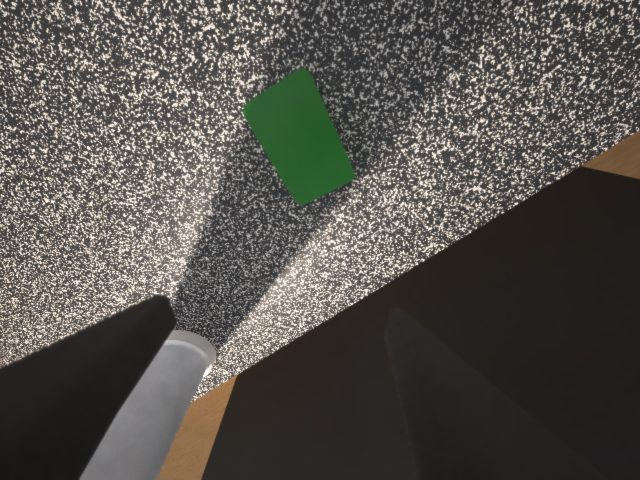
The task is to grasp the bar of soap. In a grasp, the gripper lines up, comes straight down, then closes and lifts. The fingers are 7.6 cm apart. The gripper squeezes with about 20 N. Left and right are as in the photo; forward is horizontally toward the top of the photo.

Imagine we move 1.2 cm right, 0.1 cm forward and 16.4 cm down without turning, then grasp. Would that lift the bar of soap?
No
